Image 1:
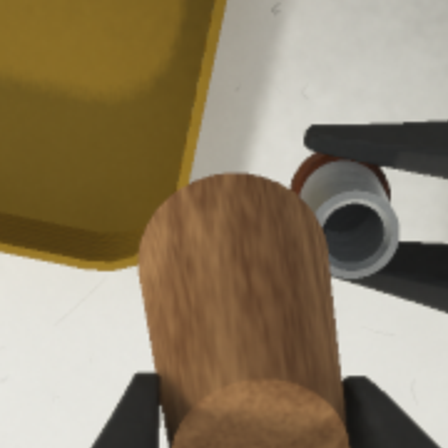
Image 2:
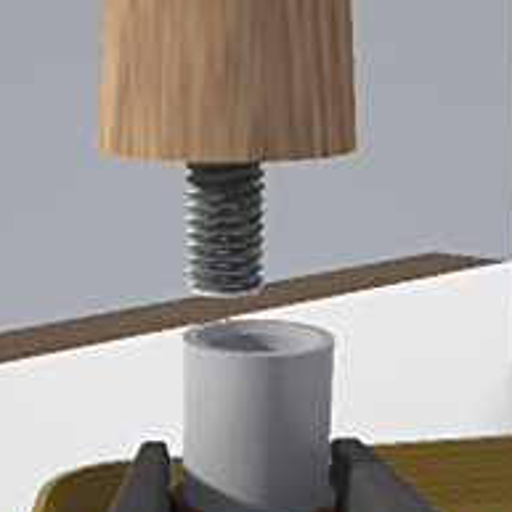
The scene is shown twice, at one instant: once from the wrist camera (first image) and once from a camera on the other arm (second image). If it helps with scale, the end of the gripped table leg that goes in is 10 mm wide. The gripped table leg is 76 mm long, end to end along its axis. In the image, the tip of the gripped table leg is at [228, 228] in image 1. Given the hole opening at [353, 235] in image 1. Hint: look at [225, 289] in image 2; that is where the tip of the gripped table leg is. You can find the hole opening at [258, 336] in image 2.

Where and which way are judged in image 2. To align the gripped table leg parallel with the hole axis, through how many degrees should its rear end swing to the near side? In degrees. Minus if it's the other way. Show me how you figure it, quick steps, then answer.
If it were straight, the gripped table leg would be seen about 78° from end-on
It's seen about 77° from end-on
Its rear end leans 78 - 77 = 1° to the near side, so its leading end points to the far side
Answer: -1
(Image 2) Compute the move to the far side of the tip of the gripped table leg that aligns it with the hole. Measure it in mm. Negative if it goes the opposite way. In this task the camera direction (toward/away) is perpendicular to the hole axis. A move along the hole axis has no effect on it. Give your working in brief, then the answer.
Image 2: leading end at [225, 289], hole at [258, 336]
Image 1: leading end at [228, 228], hole at [353, 235]
Let g be the gap along the axis, d the offset away from image 2's camera, and s the offset to the right in image 2
s ≈ -4.0 mm
In image 2 it looks 5.8 mm out along the axis: 0.97 g + 0.24 d = 5.8
In image 1 it looks -20.2 mm across the axis (right is positive): -0.8 d + 0.6 s = -20.2
Solving: g = 0.5 mm, d = 22.2 mm
Answer: -22.2
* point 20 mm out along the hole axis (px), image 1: [369, 278]
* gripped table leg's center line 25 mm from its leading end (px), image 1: [236, 284]
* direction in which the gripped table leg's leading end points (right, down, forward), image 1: [-0.05, -0.50, 0.86]
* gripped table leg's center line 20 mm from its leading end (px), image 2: [226, 124]
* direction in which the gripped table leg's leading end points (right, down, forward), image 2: [-0.01, 0.92, 0.39]
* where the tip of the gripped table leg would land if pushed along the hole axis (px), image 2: [225, 292]
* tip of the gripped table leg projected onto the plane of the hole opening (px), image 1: [228, 227]
